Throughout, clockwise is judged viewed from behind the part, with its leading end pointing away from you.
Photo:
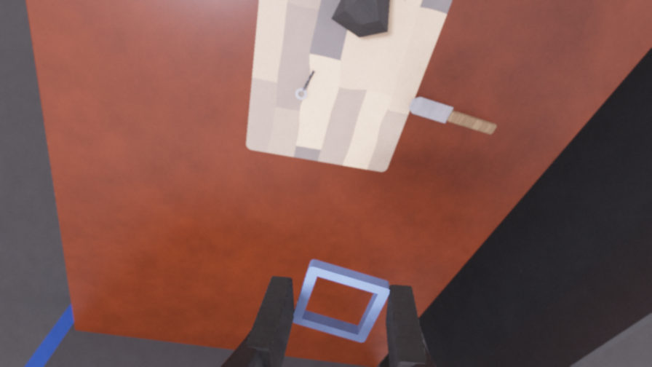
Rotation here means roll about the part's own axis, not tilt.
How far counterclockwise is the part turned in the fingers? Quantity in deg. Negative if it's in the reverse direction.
-16.1
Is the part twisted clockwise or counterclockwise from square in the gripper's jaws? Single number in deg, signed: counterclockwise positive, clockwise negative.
-16.1
